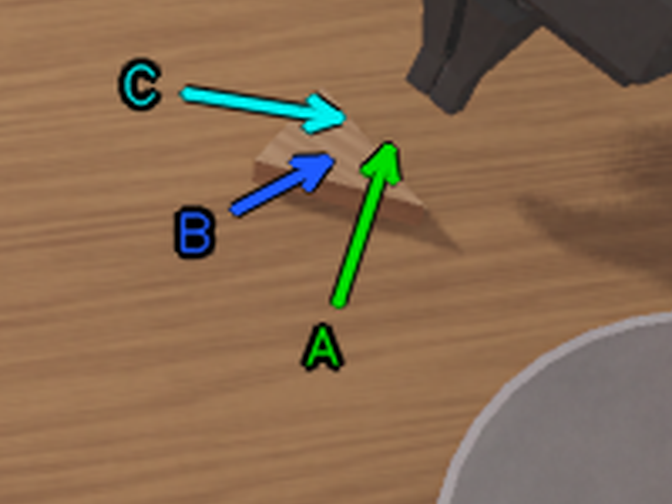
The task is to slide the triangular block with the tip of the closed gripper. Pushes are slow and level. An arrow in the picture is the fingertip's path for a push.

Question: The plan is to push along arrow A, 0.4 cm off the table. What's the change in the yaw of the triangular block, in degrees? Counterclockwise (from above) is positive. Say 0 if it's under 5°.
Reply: 64

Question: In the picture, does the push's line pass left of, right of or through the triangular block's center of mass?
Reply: Right of it

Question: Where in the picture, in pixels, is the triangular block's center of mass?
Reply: (331, 160)

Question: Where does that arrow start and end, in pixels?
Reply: From (338, 302) to (388, 149)
